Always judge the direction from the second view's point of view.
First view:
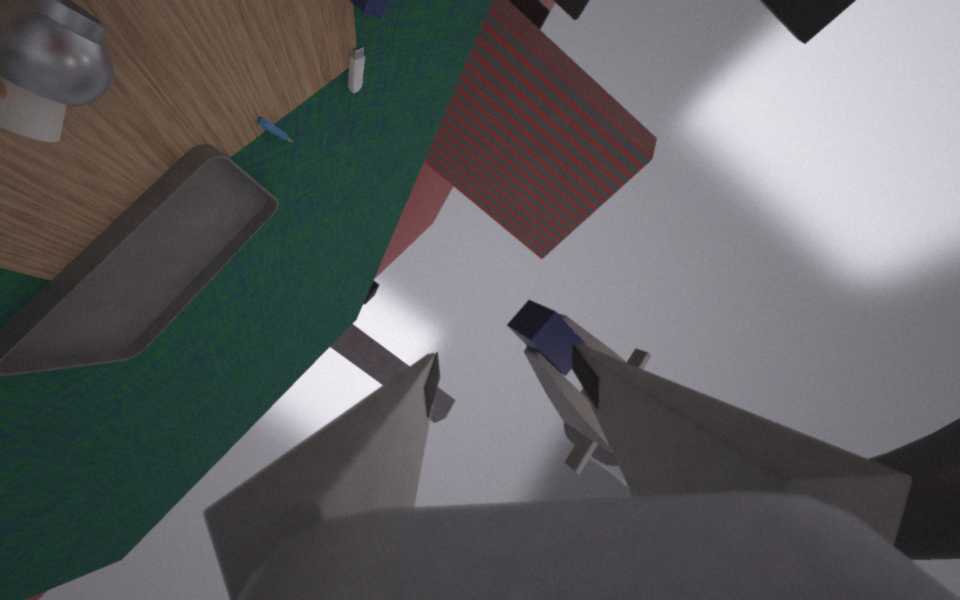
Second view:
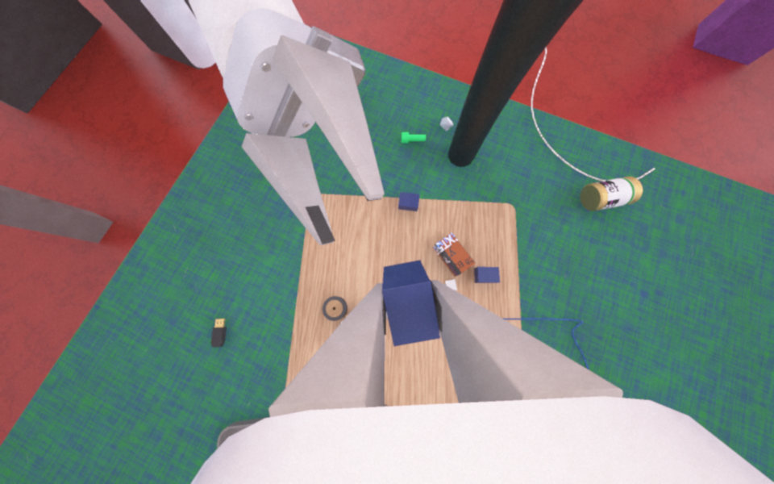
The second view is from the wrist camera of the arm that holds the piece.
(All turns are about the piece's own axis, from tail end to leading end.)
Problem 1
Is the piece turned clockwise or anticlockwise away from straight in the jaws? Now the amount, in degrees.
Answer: 8° anticlockwise
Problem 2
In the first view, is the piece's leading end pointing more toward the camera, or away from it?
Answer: toward
